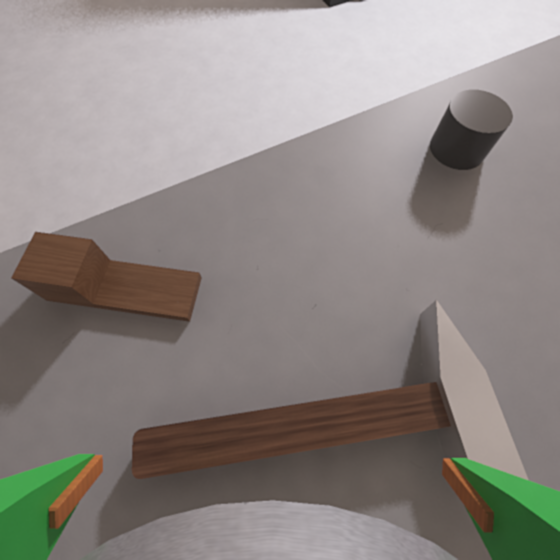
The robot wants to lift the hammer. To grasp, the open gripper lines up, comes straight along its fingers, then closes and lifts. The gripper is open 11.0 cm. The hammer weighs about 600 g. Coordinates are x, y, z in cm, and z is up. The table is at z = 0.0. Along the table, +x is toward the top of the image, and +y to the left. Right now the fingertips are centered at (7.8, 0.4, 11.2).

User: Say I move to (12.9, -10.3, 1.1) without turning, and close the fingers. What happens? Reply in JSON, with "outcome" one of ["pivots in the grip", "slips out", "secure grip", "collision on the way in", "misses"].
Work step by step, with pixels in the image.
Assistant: Open fingertips: (354, 366) and (522, 368)
Their height above the table: 1.1 cm
Way in: clear.
The fingers overlap it by 2.2 cm from their tips.
Width at the pads: 4.4 cm
Once gripped, the pads press on it about 10° from head-on.
Weight: about 600 g
Center of mass: (446, 409)
The pads can hold that.
Answer: {"outcome": "secure grip"}

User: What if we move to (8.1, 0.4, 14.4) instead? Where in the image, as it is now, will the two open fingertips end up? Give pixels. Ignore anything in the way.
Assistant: (48, 455) and (495, 459)

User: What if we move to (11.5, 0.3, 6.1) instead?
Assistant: (165, 374) and (385, 377)

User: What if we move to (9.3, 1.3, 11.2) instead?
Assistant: (86, 414) and (407, 418)

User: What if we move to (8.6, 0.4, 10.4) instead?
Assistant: (118, 437) and (427, 441)
